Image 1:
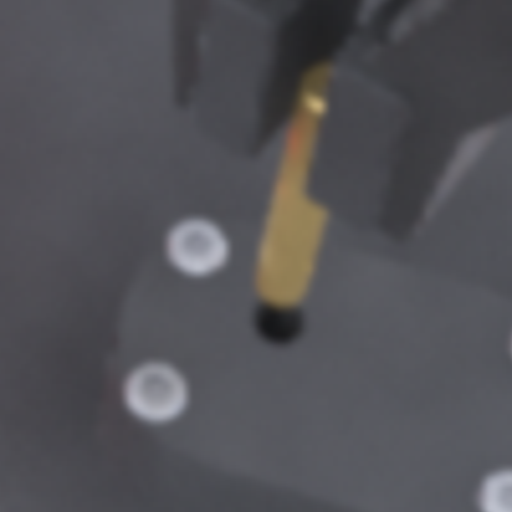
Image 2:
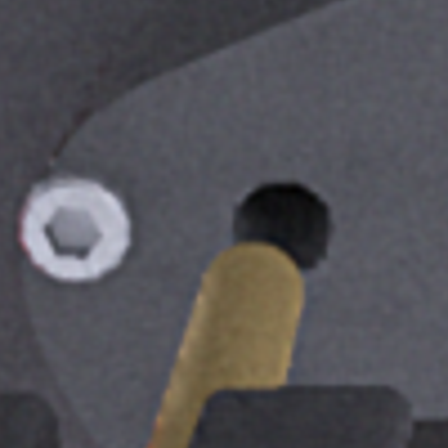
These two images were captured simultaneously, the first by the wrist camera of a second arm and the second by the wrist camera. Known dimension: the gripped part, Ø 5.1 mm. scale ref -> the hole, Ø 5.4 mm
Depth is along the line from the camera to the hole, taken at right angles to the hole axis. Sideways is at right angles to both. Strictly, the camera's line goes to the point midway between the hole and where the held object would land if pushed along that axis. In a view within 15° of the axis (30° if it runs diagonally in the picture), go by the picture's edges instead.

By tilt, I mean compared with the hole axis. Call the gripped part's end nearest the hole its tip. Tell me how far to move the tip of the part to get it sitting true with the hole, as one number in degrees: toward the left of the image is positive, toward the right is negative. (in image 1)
2°
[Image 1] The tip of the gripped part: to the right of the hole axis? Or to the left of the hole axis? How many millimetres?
1.0 mm left
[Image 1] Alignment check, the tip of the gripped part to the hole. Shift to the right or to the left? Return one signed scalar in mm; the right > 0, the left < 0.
1.0
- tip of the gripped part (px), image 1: (280, 284)
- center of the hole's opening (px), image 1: (278, 319)
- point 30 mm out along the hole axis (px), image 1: (325, 185)
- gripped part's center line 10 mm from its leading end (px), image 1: (292, 237)
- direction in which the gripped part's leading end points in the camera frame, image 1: [0.06, 0.56, 0.83]
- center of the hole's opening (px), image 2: (282, 228)
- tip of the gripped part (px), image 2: (254, 287)
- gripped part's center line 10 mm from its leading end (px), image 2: (230, 373)
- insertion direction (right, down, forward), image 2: [-0.14, -0.41, 0.90]
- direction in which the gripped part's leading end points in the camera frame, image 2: [-0.10, -0.41, 0.91]
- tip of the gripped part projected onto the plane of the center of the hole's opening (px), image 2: (264, 232)
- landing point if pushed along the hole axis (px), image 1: (270, 315)
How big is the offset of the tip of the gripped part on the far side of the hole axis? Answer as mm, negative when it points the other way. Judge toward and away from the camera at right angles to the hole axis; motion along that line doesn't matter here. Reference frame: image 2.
0.4
